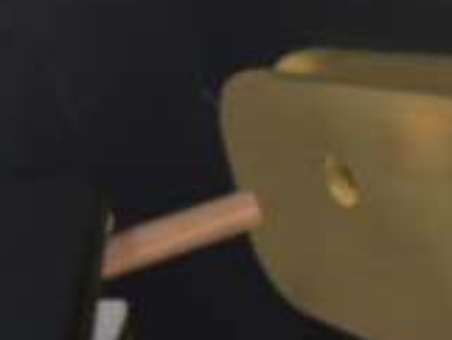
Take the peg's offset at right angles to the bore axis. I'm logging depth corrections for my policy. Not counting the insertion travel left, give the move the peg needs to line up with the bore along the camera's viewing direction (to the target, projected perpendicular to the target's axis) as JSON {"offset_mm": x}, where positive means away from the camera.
{"offset_mm": -2.3}
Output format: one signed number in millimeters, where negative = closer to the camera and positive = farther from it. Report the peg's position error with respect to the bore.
2.3
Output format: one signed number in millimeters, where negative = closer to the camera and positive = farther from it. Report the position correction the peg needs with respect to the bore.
-2.3
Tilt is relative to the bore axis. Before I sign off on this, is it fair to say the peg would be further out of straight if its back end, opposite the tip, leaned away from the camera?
Yes
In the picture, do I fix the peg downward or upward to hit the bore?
Fix it downward in the picture.
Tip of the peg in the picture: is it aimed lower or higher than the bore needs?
lower
